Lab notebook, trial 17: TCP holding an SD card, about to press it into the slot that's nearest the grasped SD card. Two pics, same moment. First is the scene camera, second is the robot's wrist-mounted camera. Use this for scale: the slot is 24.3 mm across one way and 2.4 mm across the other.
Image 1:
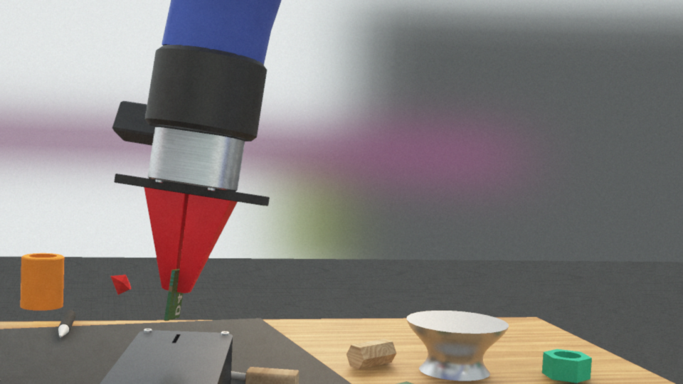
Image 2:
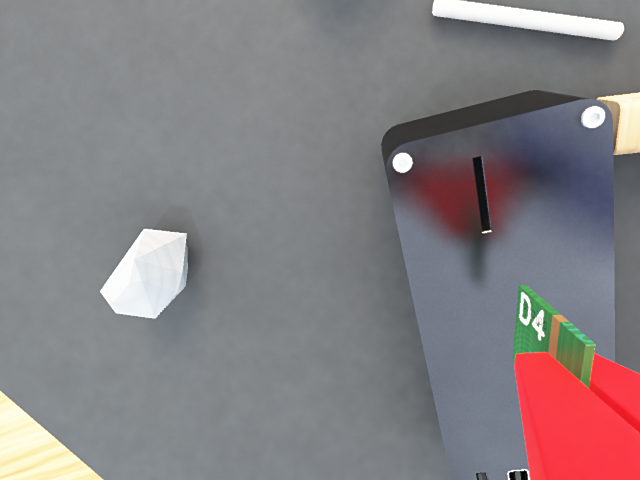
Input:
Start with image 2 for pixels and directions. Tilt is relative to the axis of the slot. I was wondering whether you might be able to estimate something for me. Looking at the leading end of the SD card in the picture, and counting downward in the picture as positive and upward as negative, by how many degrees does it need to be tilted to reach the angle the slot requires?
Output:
-6.4°
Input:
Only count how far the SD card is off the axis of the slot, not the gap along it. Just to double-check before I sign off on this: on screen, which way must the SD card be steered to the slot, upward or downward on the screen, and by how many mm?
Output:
Upward, 31.7 mm
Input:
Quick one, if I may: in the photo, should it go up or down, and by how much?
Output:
Up, 31.7 mm
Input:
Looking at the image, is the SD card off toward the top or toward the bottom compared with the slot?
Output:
It's off toward the bottom of the image.
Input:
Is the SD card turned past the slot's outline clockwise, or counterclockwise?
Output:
clockwise
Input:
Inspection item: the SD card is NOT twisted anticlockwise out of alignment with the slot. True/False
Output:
True
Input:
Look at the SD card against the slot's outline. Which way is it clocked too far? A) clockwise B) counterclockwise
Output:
A
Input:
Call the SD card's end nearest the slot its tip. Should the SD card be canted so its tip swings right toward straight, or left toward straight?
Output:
Right
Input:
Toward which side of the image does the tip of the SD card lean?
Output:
Left
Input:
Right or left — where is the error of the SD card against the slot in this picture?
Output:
Right
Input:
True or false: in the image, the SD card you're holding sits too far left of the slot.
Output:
False
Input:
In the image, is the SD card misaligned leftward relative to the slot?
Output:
No
